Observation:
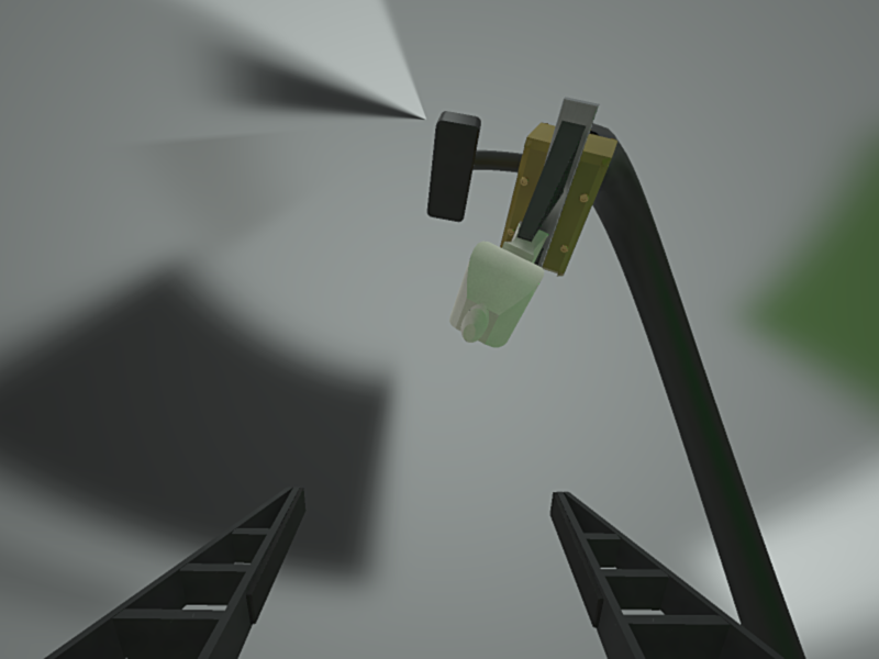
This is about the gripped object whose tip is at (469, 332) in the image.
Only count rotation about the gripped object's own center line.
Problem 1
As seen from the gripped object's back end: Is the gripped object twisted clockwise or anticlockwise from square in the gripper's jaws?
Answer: anticlockwise
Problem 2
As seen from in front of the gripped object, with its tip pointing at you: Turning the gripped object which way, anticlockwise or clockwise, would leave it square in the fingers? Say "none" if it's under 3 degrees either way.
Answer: anticlockwise
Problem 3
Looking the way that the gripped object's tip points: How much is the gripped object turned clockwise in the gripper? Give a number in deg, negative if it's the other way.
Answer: -8
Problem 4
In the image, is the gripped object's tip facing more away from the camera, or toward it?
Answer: toward
